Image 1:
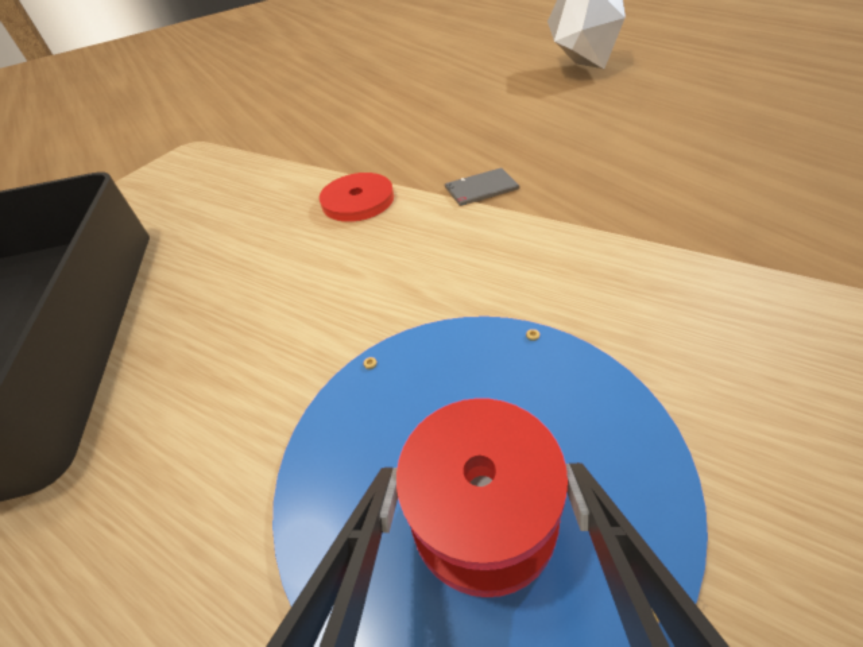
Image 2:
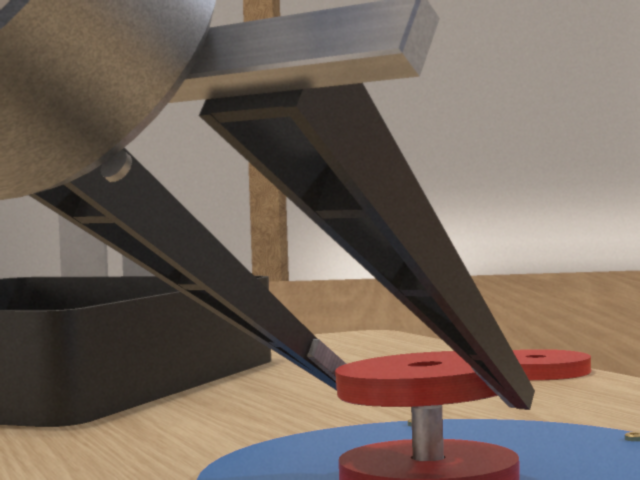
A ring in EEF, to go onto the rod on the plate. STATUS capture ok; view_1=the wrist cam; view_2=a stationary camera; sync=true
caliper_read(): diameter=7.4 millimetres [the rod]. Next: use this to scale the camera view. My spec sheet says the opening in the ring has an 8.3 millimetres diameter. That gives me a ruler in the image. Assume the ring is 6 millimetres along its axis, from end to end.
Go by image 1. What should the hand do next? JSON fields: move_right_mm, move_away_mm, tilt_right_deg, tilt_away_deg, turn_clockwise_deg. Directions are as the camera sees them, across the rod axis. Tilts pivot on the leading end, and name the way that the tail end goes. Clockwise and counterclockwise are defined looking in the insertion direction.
{"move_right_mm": 0.2, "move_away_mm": -0.6, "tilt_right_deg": 2, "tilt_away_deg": 1, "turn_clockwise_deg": 0}
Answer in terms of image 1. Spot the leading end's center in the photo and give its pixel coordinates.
(481, 480)
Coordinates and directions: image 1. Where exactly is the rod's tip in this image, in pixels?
(482, 489)
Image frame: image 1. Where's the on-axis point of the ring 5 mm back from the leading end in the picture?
(479, 472)
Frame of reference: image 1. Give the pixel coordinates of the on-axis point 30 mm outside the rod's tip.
(479, 431)
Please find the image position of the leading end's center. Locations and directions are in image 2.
(426, 390)
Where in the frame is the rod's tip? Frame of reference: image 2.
(426, 406)
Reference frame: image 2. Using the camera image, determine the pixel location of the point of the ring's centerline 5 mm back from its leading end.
(425, 369)
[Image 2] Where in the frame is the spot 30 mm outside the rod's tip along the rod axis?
(423, 280)
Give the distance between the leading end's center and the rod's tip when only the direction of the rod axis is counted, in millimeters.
3.7 mm
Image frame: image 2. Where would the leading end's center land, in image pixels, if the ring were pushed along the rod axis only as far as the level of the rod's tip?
(427, 405)
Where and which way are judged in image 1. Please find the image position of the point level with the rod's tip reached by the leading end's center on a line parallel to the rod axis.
(481, 487)
